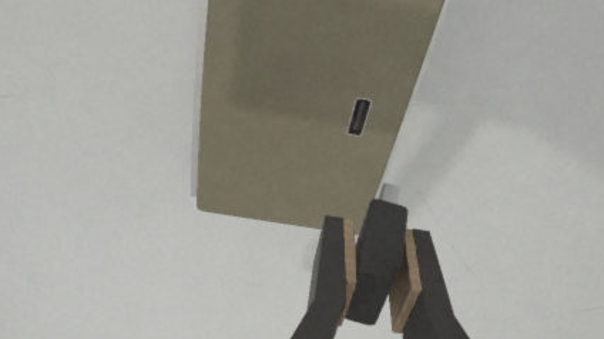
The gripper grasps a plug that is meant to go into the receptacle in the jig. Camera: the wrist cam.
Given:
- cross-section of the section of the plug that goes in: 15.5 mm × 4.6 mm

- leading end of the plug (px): (384, 207)
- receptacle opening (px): (359, 117)
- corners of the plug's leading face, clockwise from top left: (383, 181), (401, 186), (384, 231), (368, 226)
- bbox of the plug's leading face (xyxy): [368, 181, 401, 231]
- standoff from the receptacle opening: 5.79 cm
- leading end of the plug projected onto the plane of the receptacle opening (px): (376, 82)
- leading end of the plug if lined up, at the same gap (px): (360, 243)
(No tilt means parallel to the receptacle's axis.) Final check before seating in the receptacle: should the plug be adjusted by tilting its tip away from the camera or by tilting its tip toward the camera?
It should be adjusted by tilting its tip 8.2° toward the camera.
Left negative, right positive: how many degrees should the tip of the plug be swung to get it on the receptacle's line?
-8.2°
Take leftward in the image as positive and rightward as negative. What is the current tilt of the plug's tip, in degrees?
-8.2°
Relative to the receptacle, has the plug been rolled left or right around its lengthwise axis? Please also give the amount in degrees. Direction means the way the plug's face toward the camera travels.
0.0°
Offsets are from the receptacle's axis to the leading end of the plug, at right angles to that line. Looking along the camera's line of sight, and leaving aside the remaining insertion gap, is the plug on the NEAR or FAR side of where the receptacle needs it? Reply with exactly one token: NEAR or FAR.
NEAR
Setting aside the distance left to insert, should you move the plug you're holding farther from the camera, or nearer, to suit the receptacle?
Farther
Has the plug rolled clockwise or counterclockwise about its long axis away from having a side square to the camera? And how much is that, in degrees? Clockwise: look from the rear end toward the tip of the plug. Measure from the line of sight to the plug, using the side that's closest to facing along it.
clockwise, 7.6°
